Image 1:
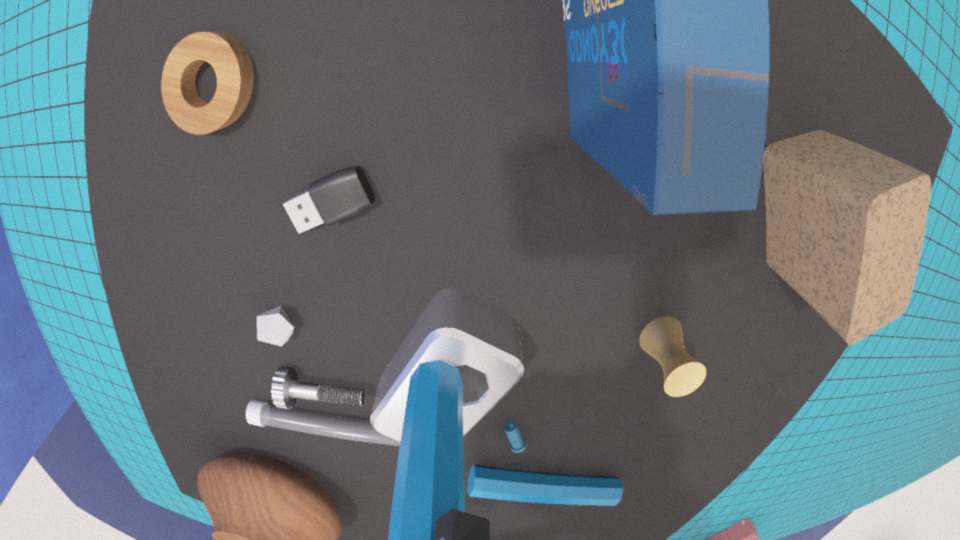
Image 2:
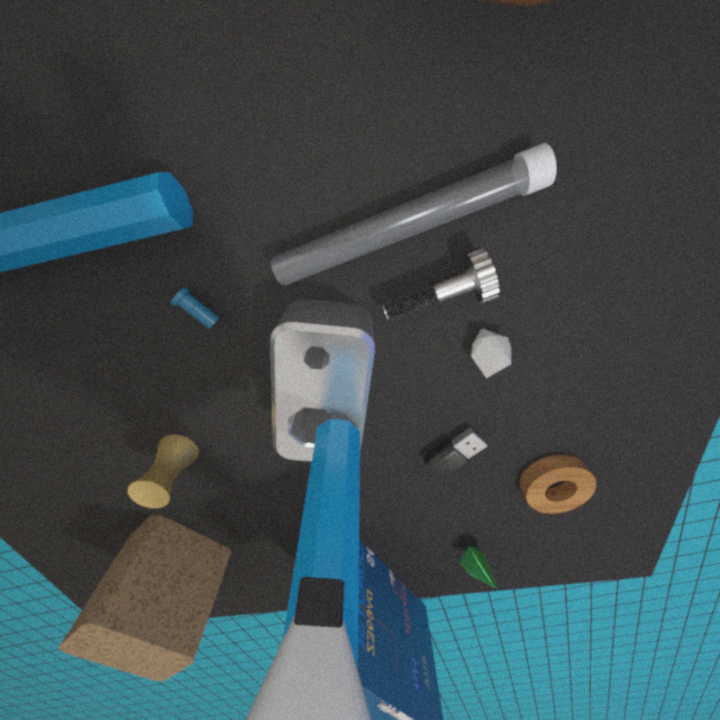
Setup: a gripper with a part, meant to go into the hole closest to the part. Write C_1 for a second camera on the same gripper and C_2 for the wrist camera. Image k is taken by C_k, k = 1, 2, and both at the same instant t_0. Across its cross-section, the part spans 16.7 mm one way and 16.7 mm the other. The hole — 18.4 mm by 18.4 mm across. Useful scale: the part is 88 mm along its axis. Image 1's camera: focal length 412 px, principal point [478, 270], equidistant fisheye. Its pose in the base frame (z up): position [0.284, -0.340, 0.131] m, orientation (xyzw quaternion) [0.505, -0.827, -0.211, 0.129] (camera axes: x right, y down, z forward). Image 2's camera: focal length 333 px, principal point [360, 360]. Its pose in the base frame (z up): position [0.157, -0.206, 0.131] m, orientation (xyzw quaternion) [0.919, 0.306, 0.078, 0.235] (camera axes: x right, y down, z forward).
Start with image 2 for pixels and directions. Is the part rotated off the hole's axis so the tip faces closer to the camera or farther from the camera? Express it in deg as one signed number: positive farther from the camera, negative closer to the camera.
-4.0

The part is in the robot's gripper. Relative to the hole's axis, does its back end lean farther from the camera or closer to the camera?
farther
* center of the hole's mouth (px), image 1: [461, 386]
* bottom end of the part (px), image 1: [436, 380]
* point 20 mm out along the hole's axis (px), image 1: [459, 430]
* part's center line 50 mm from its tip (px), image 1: [428, 506]
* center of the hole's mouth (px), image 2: [313, 428]
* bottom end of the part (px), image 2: [337, 435]
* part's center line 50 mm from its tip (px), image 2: [326, 571]
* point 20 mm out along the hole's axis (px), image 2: [306, 466]
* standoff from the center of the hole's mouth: 2.7 mm
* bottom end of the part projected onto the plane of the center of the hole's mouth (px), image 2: [338, 430]
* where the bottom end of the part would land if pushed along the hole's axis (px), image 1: [437, 374]

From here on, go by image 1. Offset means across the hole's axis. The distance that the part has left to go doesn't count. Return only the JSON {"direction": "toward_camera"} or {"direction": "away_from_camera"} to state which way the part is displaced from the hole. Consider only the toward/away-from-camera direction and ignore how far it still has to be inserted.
{"direction": "toward_camera"}

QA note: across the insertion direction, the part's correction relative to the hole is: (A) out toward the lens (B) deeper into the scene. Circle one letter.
B
